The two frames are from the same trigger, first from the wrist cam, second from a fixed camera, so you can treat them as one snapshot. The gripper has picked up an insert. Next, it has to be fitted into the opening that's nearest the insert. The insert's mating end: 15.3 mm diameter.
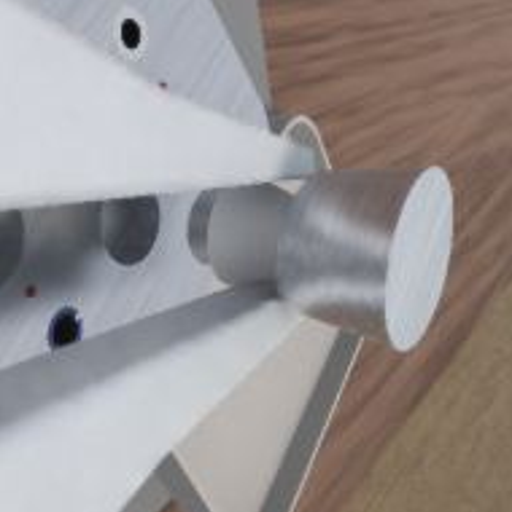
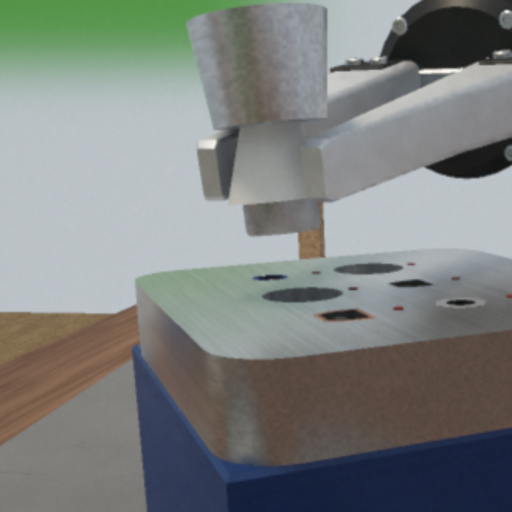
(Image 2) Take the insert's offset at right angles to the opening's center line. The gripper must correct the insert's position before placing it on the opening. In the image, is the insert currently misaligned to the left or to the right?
To the left
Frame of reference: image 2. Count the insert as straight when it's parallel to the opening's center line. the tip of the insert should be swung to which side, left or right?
left
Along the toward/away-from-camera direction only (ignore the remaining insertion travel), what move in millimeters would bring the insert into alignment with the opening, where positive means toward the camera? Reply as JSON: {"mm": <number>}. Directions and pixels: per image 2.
{"mm": -4.6}
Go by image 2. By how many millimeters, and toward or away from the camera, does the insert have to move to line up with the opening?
4.6 mm away from the camera.
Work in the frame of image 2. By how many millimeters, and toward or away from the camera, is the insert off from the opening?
4.6 mm toward the camera.
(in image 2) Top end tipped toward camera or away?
away
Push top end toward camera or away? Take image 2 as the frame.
toward
